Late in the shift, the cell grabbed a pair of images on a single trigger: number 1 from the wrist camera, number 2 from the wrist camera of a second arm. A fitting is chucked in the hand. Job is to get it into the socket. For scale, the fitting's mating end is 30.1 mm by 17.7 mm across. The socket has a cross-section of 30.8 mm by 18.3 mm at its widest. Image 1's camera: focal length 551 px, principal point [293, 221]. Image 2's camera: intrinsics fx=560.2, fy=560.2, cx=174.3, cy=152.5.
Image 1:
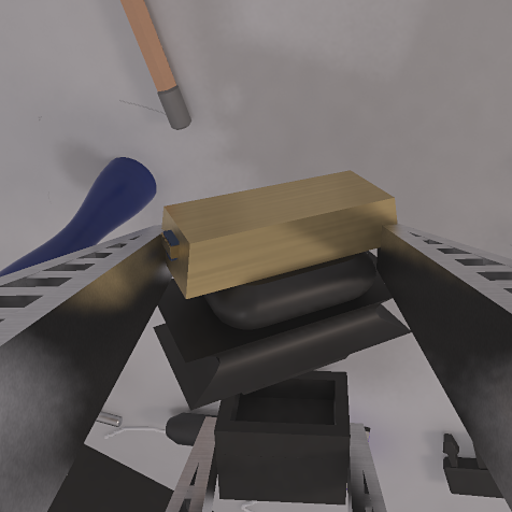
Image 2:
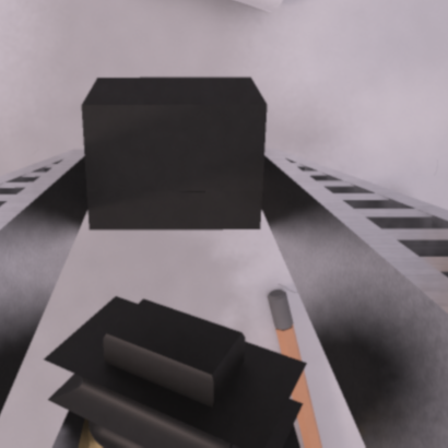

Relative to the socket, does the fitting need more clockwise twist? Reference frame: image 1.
Yes.
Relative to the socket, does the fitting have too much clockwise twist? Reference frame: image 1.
No.
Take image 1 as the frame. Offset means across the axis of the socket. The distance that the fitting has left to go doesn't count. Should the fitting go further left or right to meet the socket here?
right
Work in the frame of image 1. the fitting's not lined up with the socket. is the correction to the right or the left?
to the right
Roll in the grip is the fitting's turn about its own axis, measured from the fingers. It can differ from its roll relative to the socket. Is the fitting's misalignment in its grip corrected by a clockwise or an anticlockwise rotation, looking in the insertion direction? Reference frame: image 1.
Clockwise
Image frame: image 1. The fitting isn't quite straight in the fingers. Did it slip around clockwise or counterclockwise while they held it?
It slipped around counterclockwise, 25.2 degrees.
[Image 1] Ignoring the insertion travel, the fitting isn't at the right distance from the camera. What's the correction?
Move it farther from the camera.
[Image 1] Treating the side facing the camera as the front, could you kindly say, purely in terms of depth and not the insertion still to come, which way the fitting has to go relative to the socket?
Toward the back
